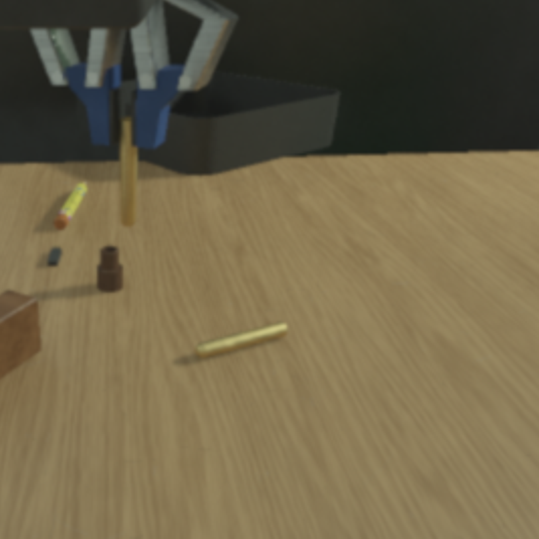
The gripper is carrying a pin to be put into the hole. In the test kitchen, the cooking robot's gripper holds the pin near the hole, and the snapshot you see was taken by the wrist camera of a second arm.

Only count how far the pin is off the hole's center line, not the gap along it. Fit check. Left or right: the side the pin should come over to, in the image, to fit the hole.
Left

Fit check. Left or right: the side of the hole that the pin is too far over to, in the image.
Right

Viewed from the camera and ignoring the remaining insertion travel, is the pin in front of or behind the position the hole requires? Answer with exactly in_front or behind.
in_front

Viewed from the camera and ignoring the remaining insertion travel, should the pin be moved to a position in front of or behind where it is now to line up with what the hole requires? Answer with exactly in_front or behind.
behind

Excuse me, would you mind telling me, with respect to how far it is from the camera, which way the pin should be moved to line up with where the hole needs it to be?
Farther from the camera
